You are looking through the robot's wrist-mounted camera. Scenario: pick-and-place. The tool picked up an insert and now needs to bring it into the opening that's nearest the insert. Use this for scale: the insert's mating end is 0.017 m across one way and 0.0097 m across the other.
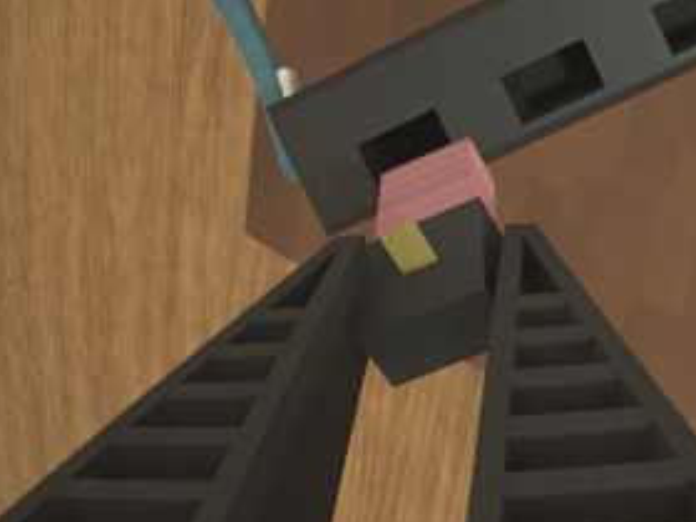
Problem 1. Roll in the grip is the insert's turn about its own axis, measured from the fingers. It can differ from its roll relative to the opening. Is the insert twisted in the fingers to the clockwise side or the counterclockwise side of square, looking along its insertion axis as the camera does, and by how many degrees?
the counterclockwise side, 19 degrees
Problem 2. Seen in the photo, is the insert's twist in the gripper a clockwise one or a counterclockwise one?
It's a counterclockwise twist.
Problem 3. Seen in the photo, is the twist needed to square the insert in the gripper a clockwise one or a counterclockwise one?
It's a clockwise twist.
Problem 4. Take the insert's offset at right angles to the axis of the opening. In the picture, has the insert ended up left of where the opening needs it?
No
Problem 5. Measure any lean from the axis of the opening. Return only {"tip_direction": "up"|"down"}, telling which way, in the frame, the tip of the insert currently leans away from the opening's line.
{"tip_direction": "up"}
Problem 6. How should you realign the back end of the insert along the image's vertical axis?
Tilt it up
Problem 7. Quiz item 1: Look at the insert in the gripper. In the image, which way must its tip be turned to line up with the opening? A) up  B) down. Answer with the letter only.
B
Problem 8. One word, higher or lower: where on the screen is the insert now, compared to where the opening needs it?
lower
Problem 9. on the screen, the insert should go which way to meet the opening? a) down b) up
b
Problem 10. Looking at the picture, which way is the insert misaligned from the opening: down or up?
Down
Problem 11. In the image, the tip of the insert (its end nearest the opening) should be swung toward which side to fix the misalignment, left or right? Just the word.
right
